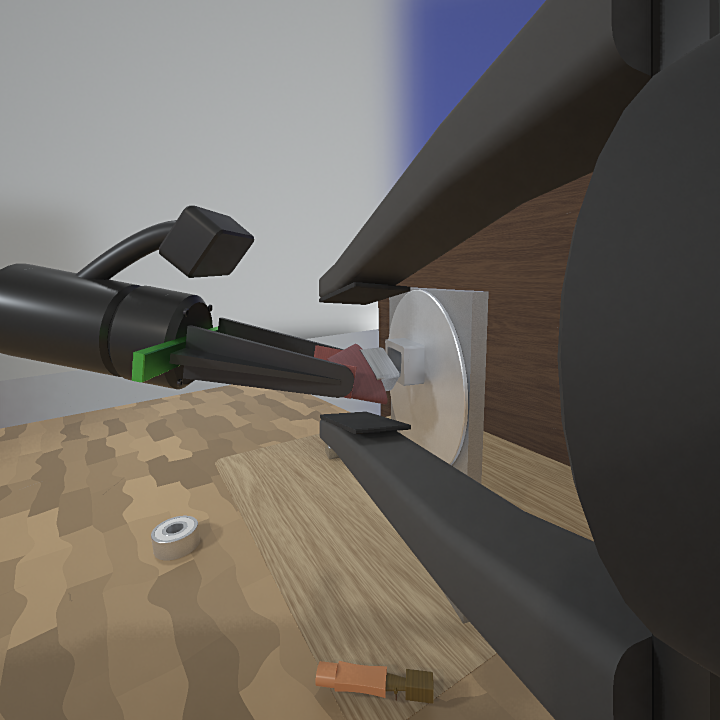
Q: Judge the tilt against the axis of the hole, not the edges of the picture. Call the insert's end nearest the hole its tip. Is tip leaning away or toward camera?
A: away

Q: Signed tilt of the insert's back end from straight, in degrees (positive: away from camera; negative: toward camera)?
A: -9.9°

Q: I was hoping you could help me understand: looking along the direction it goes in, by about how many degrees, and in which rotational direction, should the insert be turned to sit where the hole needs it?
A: 31.7° counterclockwise

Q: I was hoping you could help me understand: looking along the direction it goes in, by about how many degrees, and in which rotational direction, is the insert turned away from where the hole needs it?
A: 31.7° clockwise

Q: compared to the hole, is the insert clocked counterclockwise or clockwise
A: clockwise

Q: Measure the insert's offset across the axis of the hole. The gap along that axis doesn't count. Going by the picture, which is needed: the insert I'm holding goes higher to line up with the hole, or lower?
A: higher

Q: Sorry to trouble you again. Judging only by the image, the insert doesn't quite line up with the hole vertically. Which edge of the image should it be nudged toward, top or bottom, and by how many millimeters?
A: Top, 5 mm

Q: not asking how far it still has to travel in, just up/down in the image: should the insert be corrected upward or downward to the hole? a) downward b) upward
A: b

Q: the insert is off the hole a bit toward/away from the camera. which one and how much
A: toward, 20 mm

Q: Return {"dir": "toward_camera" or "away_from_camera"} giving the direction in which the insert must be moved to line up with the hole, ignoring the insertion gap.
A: {"dir": "away_from_camera"}

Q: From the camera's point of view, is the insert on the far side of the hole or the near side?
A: The near side
